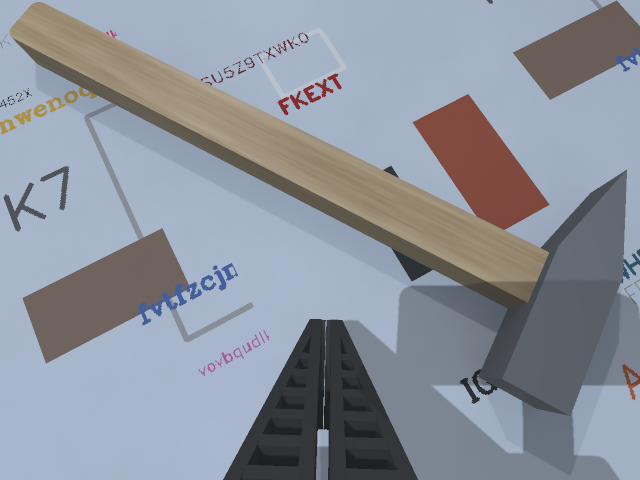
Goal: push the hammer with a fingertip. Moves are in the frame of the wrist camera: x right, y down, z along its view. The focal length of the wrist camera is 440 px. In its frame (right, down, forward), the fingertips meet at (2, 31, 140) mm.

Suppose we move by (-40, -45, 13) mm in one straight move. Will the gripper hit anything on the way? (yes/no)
no

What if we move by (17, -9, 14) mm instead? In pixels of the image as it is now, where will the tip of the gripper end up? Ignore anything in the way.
(373, 302)
